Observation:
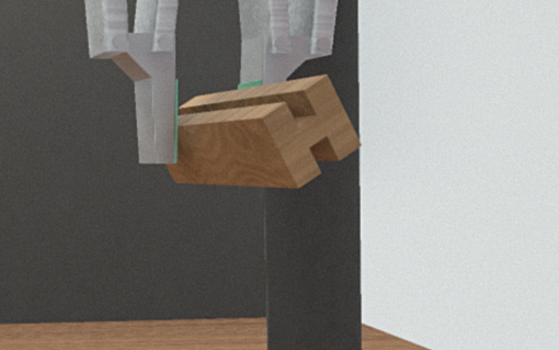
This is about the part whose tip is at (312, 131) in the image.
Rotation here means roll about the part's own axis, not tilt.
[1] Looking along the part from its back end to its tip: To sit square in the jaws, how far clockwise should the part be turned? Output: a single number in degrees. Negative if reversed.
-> -31
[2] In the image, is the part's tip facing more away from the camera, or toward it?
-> toward
